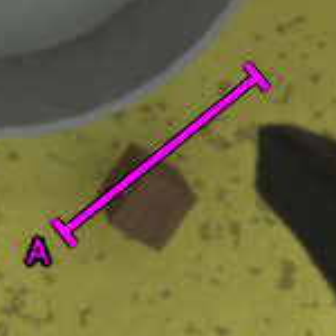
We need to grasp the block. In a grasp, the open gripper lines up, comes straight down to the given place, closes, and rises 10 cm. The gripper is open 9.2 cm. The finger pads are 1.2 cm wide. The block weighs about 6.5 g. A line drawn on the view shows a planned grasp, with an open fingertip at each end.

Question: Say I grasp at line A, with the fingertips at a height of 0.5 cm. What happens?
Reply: It's held firmly, and lifts cleanly.
